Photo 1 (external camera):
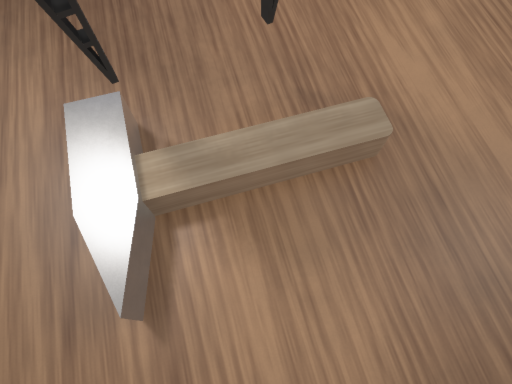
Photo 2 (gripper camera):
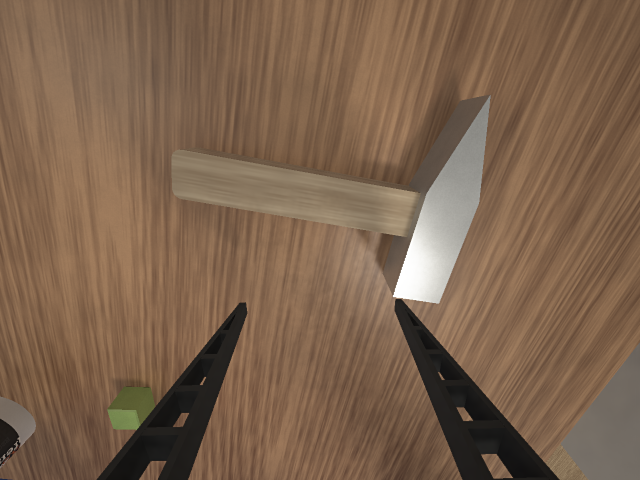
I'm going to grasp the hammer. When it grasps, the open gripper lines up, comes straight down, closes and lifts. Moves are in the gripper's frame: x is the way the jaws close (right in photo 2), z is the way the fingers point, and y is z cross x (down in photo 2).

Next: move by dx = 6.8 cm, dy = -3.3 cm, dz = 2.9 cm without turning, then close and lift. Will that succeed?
Yes.

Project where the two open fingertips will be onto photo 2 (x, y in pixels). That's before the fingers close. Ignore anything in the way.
(354, 238) and (490, 235)

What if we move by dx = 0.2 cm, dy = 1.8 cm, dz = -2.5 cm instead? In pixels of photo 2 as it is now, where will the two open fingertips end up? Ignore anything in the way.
(244, 363) and (408, 359)
